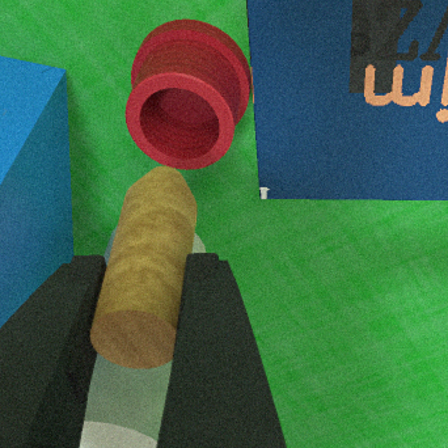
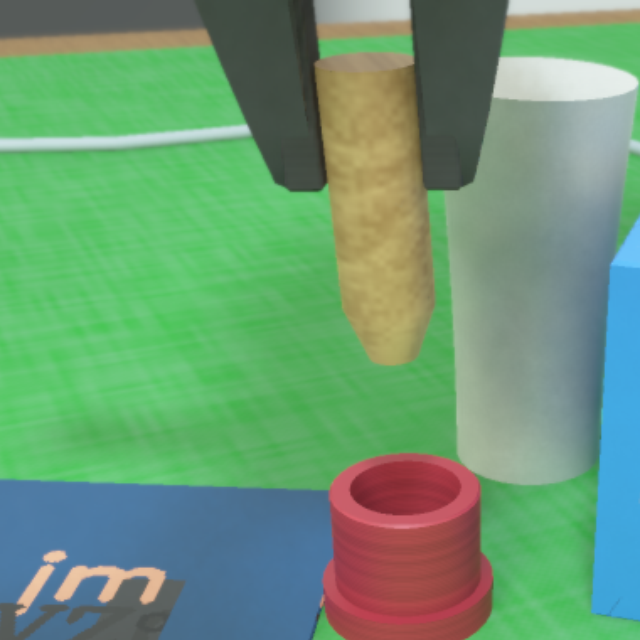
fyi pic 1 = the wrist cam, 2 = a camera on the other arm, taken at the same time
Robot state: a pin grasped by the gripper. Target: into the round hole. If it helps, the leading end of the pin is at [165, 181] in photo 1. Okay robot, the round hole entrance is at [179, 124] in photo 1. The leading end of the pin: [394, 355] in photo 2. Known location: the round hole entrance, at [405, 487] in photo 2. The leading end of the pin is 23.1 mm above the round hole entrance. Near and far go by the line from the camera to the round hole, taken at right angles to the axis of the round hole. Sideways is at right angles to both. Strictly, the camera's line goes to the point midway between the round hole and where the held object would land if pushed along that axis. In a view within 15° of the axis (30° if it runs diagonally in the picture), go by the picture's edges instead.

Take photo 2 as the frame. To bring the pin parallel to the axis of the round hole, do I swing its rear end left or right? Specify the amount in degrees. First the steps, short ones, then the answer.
Tip at [394, 355]
30 mm back along its center line: [374, 152]
If it were straight, that would be at [386, 152]
The difference has a component of 11.8 px left
At about 7.42 px/mm, that's 11.8 / 7.42 = 1.6 mm
Its rear end leans asin(1.6 / 30) = 3° that way, so its tip points right
So: 3° right
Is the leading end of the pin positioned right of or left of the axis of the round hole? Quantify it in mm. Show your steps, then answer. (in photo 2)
Tip at [394, 355], round hole at [405, 487]
Gap along the axis ≈ 23.1 mm
Pushed straight in, it lands at [399, 490]
Its miss has a component of 6.7 px left
Scale that way ≈ 6.39 px/mm
Offset = 6.7 / 6.39 = 1.0 mm
So: 1.0 mm left
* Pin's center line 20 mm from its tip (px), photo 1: [153, 248]
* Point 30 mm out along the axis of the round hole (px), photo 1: [155, 207]
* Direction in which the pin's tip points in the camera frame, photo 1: [-0.04, -0.72, 0.69]
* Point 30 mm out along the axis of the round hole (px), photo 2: [399, 309]
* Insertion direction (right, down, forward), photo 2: [-0.04, 0.86, 0.50]
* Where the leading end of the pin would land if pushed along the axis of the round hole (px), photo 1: [183, 120]
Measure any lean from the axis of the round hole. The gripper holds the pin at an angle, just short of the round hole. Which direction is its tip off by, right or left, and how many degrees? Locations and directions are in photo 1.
Left, 3 degrees
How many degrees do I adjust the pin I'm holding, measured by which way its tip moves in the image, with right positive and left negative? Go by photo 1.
3°
